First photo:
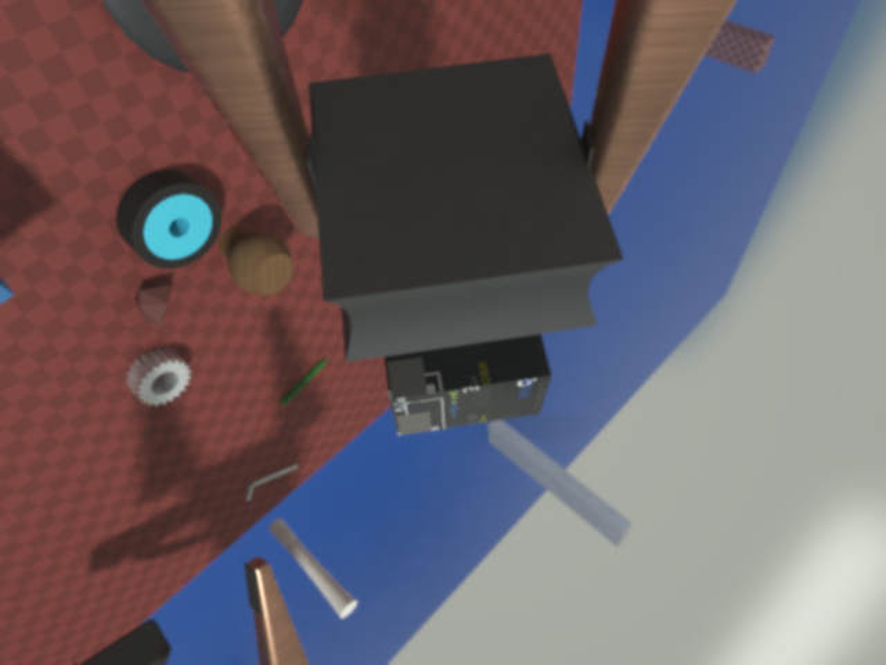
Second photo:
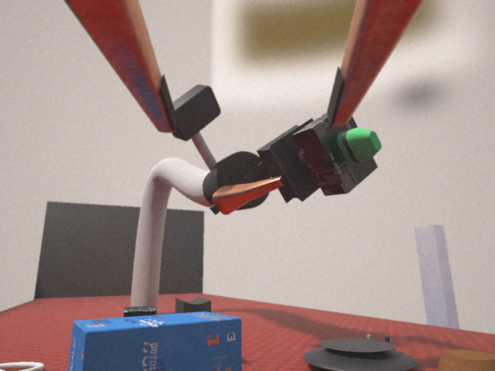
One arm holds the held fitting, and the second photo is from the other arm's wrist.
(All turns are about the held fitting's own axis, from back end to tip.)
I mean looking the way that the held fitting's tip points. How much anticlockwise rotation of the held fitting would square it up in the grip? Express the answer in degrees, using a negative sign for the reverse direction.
-7
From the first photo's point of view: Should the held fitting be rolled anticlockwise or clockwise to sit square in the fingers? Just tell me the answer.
clockwise
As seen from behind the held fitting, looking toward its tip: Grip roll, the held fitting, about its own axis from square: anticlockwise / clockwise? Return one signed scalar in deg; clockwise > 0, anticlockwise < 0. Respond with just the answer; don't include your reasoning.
-7
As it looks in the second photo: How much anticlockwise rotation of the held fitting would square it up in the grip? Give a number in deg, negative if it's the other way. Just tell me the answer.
7
